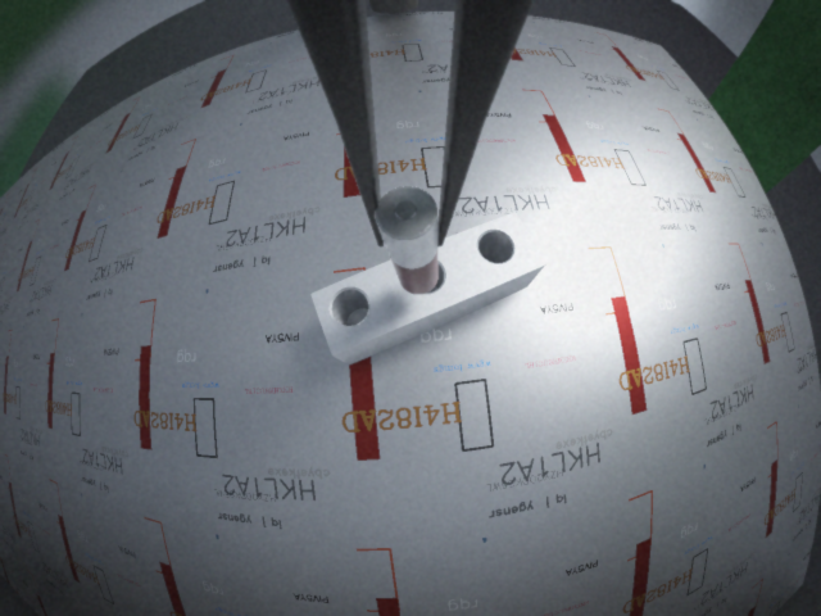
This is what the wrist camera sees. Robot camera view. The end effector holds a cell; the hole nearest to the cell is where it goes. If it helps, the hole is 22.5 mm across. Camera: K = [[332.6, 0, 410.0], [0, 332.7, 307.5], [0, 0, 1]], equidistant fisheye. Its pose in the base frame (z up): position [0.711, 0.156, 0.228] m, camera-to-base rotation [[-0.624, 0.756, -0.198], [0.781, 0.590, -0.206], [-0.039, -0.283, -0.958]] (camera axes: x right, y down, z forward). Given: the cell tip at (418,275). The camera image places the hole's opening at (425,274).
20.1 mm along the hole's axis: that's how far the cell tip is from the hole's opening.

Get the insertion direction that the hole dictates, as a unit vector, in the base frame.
[0.00, 0.00, -1.00]

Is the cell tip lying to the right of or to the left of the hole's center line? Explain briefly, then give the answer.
Leading end at (418,275), hole at (425,274)
Gap along the axis ≈ 20.1 mm
Pushed straight in, it lands at (419,288)
Its miss has a component of 6.6 px left
Scale that way ≈ 1.69 px/mm
Offset = 6.6 / 1.69 = 3.9 mm
So: Left

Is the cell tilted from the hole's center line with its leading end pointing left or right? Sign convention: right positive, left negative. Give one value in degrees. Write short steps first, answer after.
Leading end at (418,275)
50 mm back along its center line: (410,236)
If it were straight, that would be at (416,228)
The difference has a component of 5.5 px left
At about 2.57 px/mm, that's 5.5 / 2.57 = 2.1 mm
Its tail end leans asin(2.1 / 50) = 2° that way, so its leading end points right
So: 2

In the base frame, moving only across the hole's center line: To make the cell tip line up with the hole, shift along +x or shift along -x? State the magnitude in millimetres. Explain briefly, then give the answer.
Move right ≈ 3.9 mm, along [-0.63, 0.78, 0.00]
Move to the far side ≈ 8.6 mm, along [-0.78, -0.63, 0.00]
x: 3.9 × -0.63 + 8.6 × -0.78 = -9.2 mm
So: -x, 9.2 mm

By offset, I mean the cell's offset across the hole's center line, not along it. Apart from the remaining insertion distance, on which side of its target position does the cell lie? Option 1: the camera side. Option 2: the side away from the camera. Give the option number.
1

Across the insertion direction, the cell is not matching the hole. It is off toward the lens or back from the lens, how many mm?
Toward the lens, 8.6 mm.

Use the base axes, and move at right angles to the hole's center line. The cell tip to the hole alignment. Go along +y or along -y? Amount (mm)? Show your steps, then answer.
Move right ≈ 3.9 mm, along [-0.63, 0.78, 0.00]
Move to the far side ≈ 8.6 mm, along [-0.78, -0.63, 0.00]
y: 3.9 × 0.78 + 8.6 × -0.63 = -2.4 mm
So: -y, 2.4 mm

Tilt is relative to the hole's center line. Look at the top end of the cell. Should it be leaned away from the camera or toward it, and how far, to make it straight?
Away from the camera, 4 degrees

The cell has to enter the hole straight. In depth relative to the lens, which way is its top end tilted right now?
Toward the lens
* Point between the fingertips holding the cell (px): (410,240)
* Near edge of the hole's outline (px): (425,292)
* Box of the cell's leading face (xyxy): [398, 257, 438, 294]
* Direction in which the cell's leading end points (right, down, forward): [0.08, 0.22, 0.97]
